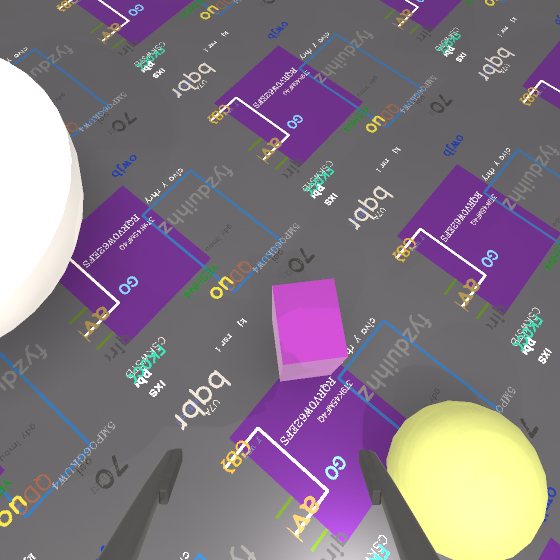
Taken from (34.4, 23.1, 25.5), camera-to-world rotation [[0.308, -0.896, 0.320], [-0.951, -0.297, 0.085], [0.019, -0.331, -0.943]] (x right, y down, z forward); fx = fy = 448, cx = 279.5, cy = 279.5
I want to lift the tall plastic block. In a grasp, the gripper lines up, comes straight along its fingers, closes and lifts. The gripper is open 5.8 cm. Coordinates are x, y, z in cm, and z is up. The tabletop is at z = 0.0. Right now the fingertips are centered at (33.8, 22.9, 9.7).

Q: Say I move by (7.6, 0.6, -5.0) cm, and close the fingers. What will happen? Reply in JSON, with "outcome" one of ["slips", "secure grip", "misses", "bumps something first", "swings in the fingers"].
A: {"outcome": "secure grip"}
